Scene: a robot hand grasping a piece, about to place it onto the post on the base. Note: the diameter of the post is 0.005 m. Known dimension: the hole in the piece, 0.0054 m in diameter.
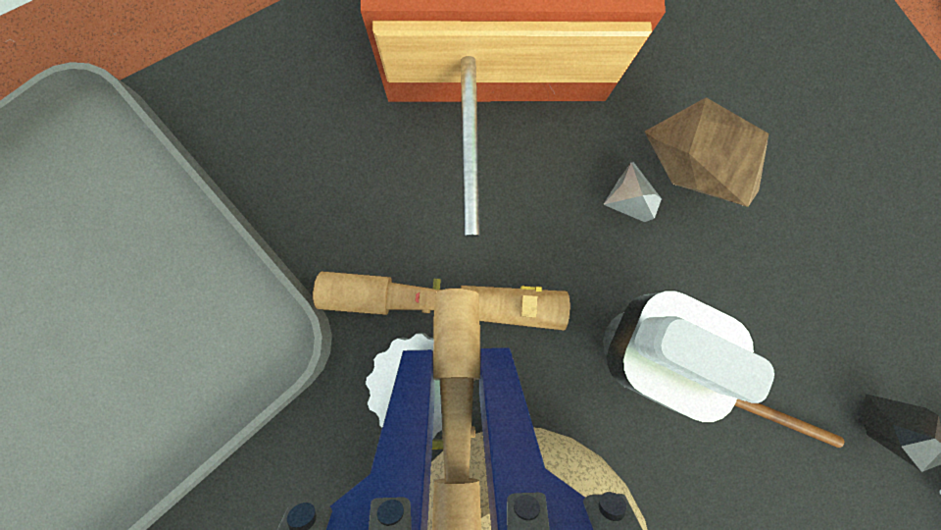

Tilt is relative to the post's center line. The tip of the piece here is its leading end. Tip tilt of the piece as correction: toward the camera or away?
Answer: As correction, the tip should be tilted 12° toward the camera.
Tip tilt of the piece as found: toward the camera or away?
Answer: As found, the tip is tilted 12° away from the camera.
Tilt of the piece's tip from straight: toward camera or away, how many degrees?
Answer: Away, 12°
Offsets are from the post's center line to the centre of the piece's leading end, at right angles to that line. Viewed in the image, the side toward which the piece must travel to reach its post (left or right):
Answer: Right
